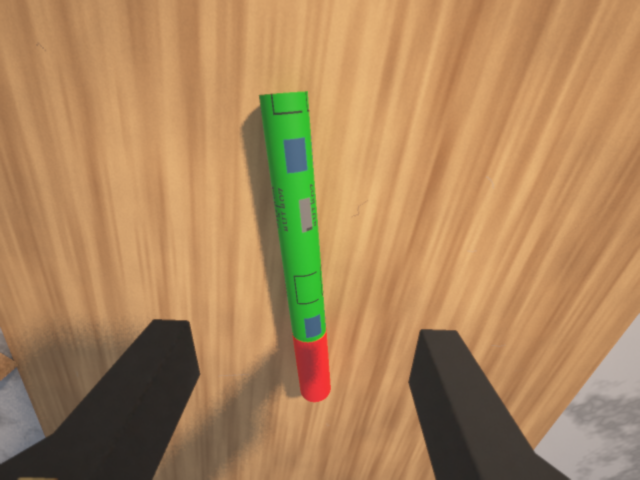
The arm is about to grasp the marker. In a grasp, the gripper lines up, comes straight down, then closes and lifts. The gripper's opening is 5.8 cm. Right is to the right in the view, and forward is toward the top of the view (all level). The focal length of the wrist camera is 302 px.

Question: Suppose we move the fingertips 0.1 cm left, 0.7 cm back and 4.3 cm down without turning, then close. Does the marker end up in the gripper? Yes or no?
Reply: No
